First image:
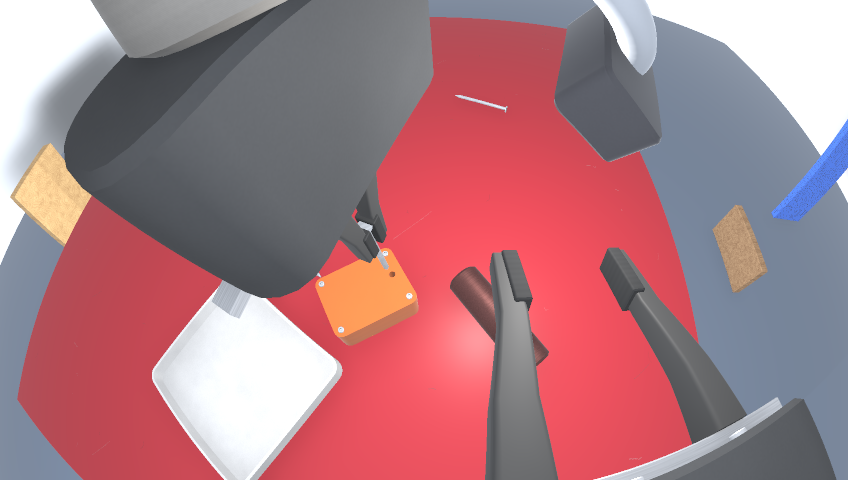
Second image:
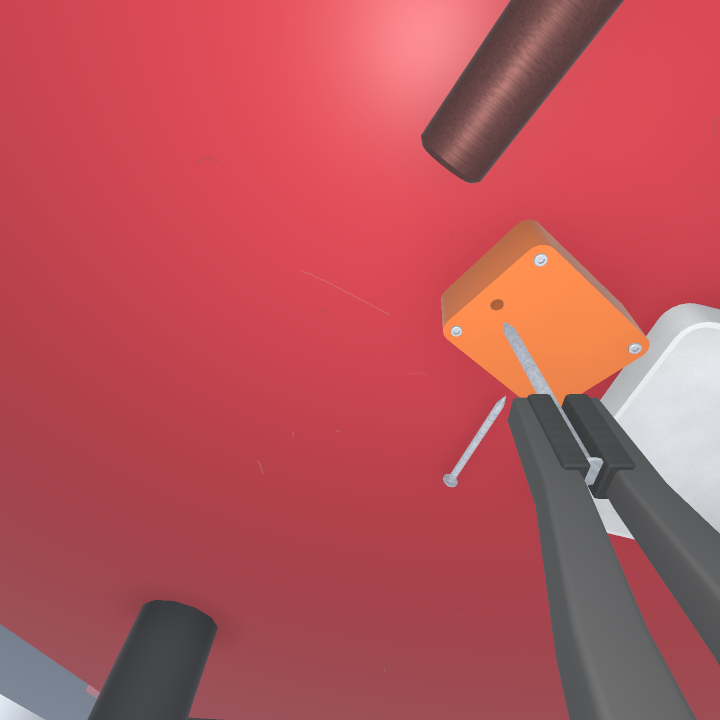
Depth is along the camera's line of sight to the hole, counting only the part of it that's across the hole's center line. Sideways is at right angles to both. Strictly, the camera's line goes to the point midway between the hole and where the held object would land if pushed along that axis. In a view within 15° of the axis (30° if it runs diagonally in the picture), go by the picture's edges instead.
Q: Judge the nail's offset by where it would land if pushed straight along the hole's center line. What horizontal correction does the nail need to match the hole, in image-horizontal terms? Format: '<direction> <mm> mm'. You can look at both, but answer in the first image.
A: right 2.2 mm

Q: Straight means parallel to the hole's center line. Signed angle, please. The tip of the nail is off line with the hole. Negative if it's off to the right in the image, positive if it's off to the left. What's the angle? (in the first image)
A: -4°

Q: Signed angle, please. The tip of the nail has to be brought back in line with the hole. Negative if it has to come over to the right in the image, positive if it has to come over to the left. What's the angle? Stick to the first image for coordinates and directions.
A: 4°

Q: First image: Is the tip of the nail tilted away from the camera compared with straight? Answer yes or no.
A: yes
